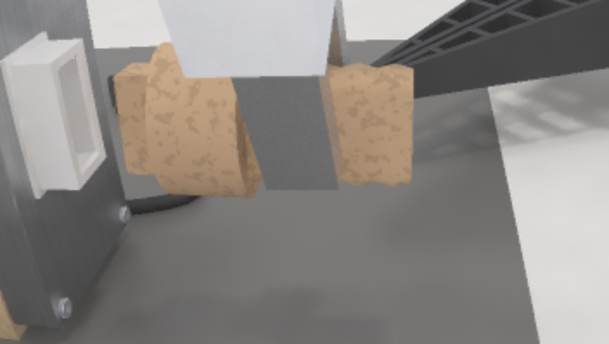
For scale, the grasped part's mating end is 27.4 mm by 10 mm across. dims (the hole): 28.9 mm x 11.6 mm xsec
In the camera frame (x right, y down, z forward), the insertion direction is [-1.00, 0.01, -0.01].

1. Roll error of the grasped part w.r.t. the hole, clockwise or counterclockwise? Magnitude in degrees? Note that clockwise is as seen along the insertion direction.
3° clockwise

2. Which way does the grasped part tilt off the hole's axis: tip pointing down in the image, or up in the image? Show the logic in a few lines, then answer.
Tip at [126, 118]
50 mm back along its center line: [310, 123]
If it were straight, that would be at [310, 116]
The difference has a component of 7.0 px down in the image
At about 4.02 px/mm, that's 7.0 / 4.02 = 1.7 mm
Its rear end leans asin(1.7 / 50) = 2° that way, so its tip points up in the image
=> Up

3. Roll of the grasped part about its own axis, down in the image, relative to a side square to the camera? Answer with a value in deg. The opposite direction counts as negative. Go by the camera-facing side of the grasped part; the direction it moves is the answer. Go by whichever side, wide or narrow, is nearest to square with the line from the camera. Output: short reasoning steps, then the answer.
Across its tip, its midline runs from [120, 71] to [133, 163]
Square to the camera, that would run from [128, 69] to [125, 167]
So it's rolled about 23° down in the image
=> 23

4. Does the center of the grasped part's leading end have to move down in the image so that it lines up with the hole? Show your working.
Tip at [126, 118], hole at [79, 113]
Gap along the axis ≈ 16.1 mm
Pushed straight in, it lands at [75, 119]
Its miss has a component of 5.1 px down in the image
Scale that way ≈ 3.68 px/mm
Offset = 5.1 / 3.68 = 1.4 mm
=> No

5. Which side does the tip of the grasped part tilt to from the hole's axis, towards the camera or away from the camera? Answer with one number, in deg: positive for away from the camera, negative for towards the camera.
0

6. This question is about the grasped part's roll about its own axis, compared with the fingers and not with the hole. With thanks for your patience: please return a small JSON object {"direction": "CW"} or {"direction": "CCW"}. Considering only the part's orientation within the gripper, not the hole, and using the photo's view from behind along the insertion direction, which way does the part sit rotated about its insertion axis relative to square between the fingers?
{"direction": "CW"}

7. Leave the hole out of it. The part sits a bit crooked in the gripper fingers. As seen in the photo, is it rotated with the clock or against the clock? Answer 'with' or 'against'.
with

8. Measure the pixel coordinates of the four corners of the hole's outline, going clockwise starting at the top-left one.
[59, 72], [78, 56], [98, 151], [82, 170]

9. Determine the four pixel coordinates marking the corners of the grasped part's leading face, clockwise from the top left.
[113, 77], [127, 65], [139, 155], [126, 170]

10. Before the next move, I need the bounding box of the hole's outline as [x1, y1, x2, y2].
[59, 56, 98, 170]

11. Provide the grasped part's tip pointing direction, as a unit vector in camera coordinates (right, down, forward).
[-1.00, -0.03, -0.01]
